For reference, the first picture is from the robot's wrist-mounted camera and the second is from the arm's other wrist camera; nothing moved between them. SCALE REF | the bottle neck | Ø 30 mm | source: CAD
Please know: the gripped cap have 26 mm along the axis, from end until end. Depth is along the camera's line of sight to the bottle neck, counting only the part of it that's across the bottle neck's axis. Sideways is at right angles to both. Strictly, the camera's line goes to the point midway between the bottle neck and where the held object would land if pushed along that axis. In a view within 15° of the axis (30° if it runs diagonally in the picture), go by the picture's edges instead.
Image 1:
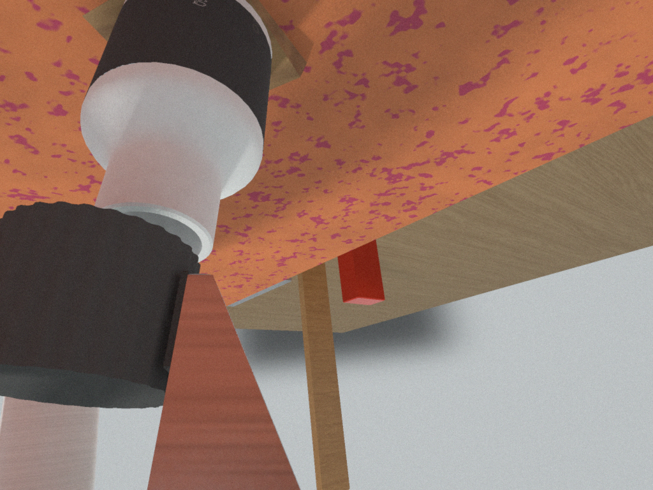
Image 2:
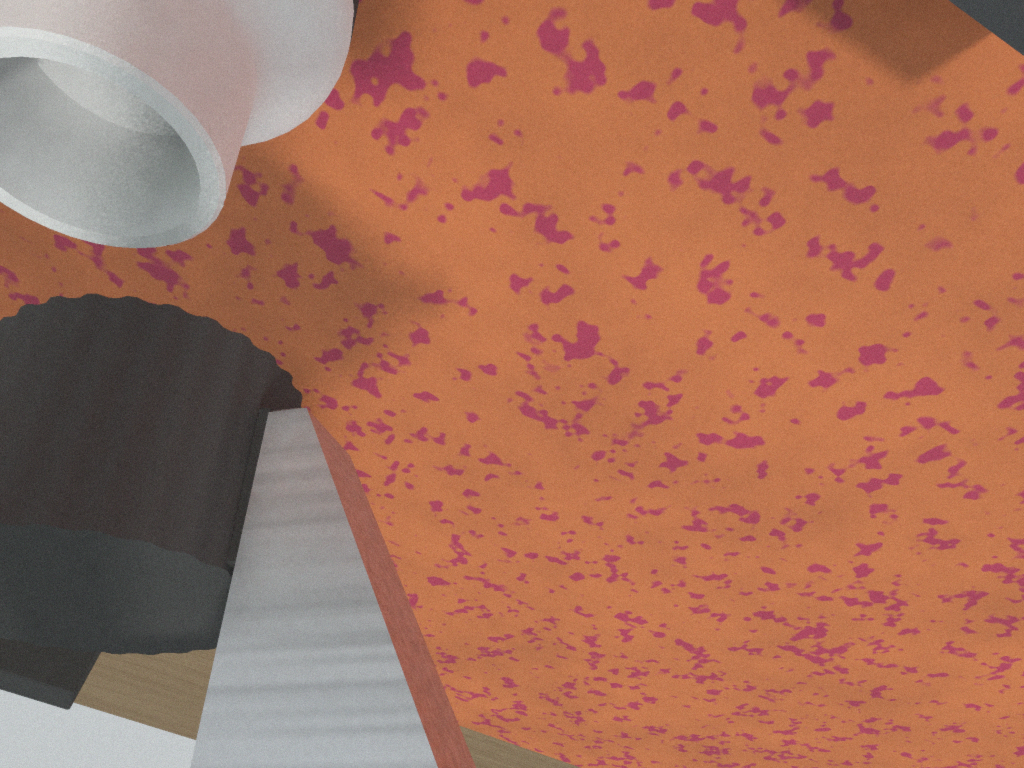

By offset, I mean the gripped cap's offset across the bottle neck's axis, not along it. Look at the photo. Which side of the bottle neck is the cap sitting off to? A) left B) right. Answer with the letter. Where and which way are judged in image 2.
B
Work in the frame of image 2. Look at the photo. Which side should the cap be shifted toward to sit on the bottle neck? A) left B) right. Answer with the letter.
A
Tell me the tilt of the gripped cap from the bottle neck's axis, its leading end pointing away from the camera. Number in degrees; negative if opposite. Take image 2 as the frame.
4
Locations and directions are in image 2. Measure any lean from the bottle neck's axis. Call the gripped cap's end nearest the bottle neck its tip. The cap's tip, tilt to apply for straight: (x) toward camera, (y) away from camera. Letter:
x
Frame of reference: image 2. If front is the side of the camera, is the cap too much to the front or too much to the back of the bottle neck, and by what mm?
Too much to the back, 16 mm.
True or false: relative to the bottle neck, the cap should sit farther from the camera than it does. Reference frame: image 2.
False
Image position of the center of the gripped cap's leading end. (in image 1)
(105, 252)
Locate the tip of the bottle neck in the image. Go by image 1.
(152, 240)
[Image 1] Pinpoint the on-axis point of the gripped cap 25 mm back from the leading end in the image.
(67, 384)
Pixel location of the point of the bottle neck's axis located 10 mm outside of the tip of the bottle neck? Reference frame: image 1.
(144, 274)
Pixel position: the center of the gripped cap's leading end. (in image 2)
(155, 395)
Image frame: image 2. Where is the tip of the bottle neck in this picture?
(82, 158)
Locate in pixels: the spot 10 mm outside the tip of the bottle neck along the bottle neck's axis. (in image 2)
(51, 224)
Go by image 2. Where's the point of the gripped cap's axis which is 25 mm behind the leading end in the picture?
(89, 591)
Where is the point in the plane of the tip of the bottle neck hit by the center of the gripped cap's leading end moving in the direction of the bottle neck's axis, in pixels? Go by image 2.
(188, 286)
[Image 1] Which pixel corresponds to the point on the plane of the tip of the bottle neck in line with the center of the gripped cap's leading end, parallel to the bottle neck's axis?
(126, 183)
